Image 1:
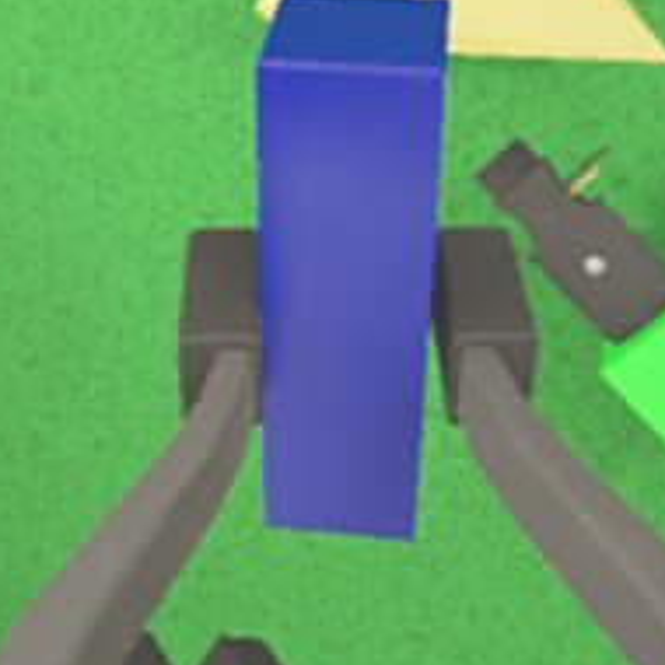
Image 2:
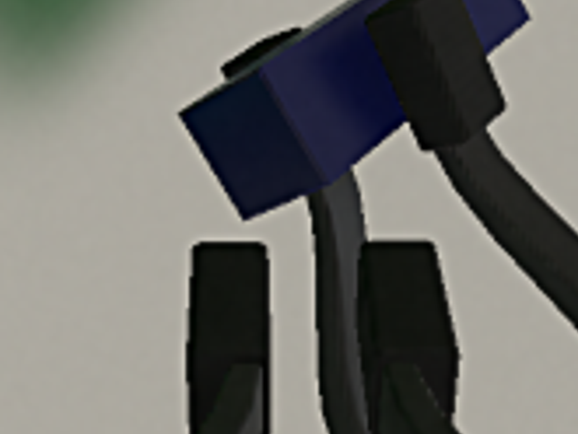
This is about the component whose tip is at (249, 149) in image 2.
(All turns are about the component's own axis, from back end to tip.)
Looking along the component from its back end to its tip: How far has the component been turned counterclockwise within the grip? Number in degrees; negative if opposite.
-8
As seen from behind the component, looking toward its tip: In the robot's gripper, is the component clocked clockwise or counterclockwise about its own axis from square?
clockwise
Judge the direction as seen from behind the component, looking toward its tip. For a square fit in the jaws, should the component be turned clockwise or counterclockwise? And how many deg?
8 degrees counterclockwise
